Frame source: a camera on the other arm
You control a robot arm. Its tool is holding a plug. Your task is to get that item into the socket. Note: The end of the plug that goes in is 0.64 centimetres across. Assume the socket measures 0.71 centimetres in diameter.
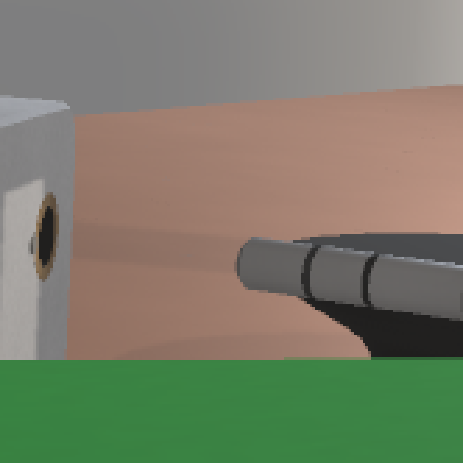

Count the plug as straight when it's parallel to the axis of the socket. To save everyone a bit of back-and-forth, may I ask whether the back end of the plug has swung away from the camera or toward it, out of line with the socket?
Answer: Toward
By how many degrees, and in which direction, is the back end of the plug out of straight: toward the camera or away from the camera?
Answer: 19°, toward the camera
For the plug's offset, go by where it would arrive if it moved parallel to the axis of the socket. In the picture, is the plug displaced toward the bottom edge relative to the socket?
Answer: Yes
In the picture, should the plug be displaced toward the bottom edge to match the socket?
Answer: No
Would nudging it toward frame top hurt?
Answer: No
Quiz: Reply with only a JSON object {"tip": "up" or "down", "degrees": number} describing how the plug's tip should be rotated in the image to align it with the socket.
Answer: {"tip": "down", "degrees": 3}
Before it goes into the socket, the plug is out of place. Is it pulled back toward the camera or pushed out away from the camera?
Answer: Pushed out
